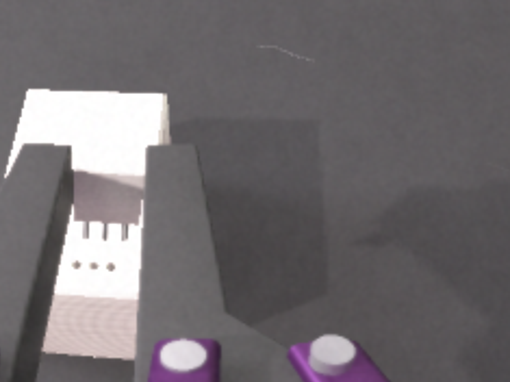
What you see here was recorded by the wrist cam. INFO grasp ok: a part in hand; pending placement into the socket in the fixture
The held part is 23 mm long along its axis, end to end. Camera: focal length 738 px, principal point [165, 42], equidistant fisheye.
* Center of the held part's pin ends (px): [104, 238]
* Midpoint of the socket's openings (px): [94, 265]
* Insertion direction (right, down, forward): [0.05, 0.72, 0.69]
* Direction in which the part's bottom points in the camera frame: [-0.10, 0.75, 0.66]
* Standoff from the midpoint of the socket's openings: 12.8 mm
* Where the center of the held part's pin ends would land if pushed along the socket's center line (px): [112, 270]

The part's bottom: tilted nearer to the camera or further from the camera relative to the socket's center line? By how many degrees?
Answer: 0 degrees

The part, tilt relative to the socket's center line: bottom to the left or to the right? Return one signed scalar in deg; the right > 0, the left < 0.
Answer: -9

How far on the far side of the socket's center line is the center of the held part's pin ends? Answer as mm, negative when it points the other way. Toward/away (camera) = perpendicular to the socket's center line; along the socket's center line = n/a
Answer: -2.1

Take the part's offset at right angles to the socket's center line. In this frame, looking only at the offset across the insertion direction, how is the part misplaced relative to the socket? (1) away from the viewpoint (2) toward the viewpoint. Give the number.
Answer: 2
